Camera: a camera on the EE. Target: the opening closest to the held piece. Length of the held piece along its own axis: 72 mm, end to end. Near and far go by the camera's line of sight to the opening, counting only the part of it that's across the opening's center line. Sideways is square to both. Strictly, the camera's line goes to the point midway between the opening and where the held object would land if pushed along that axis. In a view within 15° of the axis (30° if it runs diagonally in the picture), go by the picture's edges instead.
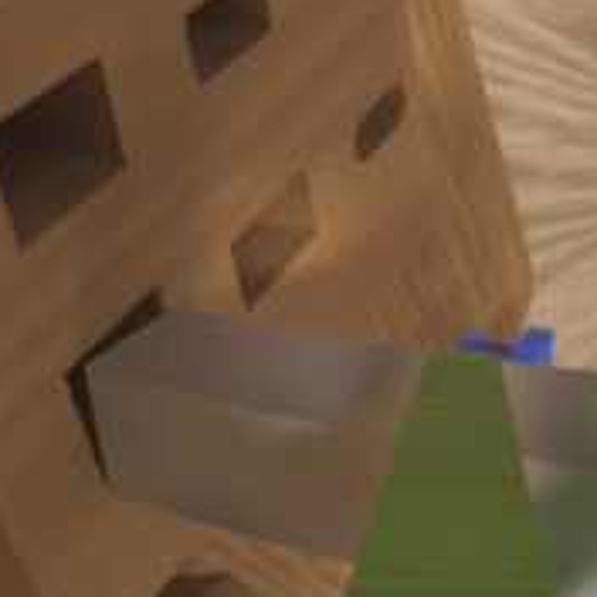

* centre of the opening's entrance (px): (134,390)
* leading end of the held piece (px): (139,397)
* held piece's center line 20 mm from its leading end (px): (318,441)
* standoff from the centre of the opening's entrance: 1 mm
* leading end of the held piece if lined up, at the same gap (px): (143,392)
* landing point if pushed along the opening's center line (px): (129,394)
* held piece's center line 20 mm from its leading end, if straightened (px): (318,444)
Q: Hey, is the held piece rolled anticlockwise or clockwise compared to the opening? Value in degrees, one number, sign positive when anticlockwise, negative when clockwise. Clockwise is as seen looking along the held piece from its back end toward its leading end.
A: -11
